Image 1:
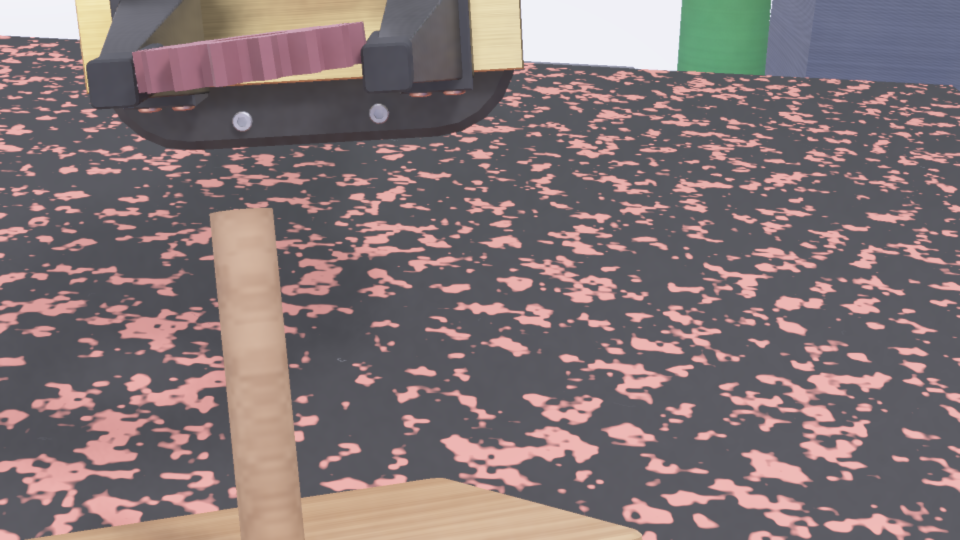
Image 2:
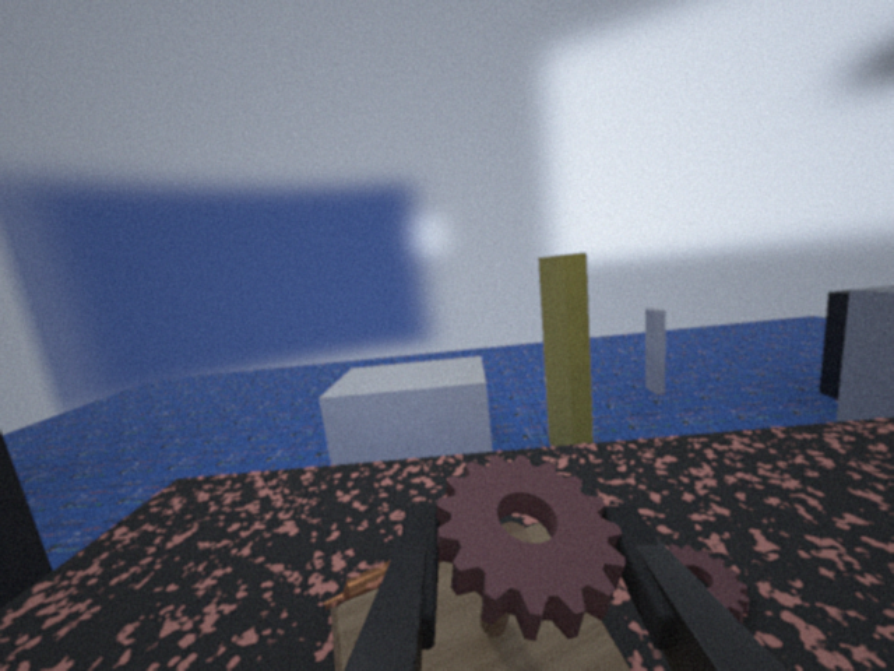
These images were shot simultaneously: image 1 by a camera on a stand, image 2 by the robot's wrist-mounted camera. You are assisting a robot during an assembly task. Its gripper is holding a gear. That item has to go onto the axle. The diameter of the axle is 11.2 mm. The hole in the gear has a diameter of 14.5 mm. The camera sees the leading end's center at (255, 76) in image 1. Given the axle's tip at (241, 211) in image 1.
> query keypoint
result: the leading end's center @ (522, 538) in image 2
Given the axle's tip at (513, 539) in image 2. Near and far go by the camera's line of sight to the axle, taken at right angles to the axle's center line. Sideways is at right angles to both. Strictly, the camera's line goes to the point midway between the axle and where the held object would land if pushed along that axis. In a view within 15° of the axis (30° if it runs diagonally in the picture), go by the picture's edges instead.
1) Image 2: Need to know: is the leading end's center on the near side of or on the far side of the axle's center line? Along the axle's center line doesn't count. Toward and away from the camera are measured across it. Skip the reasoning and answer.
Near side
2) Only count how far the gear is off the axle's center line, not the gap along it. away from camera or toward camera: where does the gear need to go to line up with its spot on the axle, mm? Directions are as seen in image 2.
away from camera, 13.2 mm
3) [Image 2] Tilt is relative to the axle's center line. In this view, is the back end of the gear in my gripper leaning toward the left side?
Yes
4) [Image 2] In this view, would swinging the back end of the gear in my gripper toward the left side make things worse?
Yes
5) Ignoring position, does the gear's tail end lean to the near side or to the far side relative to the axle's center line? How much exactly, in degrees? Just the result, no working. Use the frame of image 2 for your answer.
12 degrees to the far side
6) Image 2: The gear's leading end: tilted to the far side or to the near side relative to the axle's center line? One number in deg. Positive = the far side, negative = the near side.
-12
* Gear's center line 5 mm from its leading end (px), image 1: (251, 49)
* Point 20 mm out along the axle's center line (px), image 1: (230, 100)
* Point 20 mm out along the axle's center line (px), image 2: (522, 502)
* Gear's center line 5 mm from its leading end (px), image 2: (525, 523)
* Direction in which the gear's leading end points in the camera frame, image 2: [-0.07, 0.94, 0.34]
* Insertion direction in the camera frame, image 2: [-0.05, 0.85, 0.53]
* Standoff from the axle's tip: 26.0 mm
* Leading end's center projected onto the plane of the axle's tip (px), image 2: (509, 586)
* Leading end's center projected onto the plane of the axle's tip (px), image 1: (269, 213)
